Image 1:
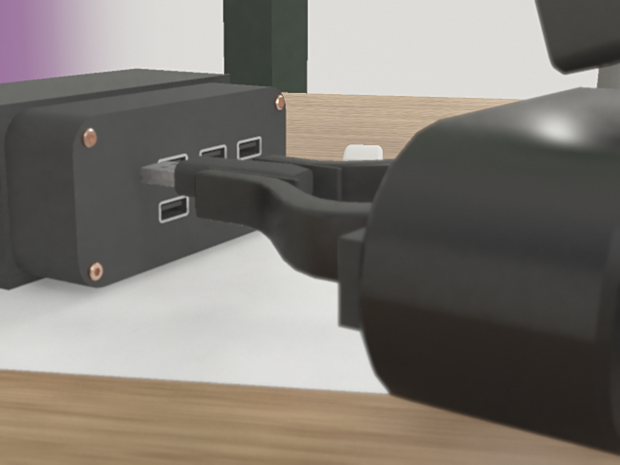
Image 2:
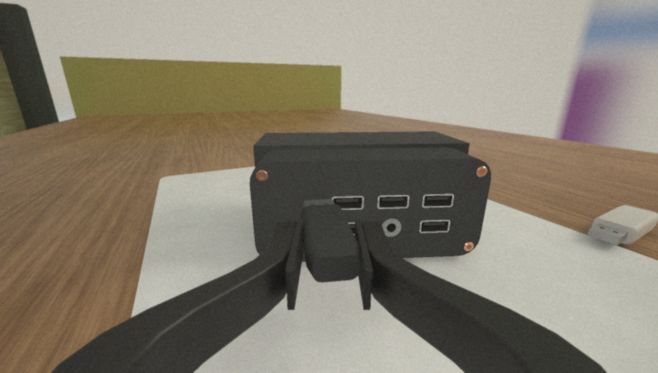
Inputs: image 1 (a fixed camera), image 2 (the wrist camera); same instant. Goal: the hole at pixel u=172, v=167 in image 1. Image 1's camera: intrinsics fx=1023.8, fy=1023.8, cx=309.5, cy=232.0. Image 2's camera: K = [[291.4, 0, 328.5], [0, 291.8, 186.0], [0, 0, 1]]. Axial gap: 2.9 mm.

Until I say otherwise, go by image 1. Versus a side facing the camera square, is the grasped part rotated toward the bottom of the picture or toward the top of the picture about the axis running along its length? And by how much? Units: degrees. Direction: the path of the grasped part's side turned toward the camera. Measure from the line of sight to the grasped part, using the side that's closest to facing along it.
down, 13 degrees
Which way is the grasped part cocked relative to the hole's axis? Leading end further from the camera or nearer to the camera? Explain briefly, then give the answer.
Leading end at (152, 172)
30 mm back along its center line: (246, 181)
If it were straight, that would be at (241, 183)
The difference has a component of 4.2 px further from the camera
At about 2.1 px/mm, that's 4.2 / 2.1 = 2.0 mm
Its rear end leans asin(2.0 / 30) = 4° that way, so its leading end points nearer to the camera
Answer: nearer
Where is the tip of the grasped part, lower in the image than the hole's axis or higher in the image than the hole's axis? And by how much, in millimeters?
lower, 2.1 mm
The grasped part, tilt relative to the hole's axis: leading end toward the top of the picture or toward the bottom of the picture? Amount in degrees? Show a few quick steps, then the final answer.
Leading end at (152, 172)
30 mm back along its center line: (246, 181)
If it were straight, that would be at (241, 183)
The difference has a component of 3.0 px toward the top of the picture
At about 3.78 px/mm, that's 3.0 / 3.78 = 0.8 mm
Its rear end leans asin(0.8 / 30) = 2° that way, so its leading end points toward the bottom of the picture
Answer: down, 2 degrees
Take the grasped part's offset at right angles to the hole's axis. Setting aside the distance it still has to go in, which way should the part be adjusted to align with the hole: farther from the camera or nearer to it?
Farther
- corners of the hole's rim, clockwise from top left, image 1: (159, 162), (185, 155), (186, 172), (159, 179)
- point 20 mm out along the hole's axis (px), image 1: (229, 174)
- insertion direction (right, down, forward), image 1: [-0.86, -0.13, 0.49]
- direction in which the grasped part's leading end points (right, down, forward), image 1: [-0.89, -0.10, 0.44]
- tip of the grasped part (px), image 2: (318, 204)
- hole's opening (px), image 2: (347, 203)
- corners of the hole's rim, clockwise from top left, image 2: (333, 198), (362, 197), (361, 208), (333, 208)
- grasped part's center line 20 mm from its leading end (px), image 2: (324, 225)
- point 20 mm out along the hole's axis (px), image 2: (354, 223)
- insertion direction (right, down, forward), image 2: [-0.07, -0.32, 0.95]
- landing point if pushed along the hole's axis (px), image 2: (318, 201)
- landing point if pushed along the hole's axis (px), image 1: (144, 171)
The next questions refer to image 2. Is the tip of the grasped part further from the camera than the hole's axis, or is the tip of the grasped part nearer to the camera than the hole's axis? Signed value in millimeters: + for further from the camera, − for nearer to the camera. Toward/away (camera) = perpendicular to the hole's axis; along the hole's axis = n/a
-3.4
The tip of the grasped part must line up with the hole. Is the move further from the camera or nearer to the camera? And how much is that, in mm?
further, 3.4 mm
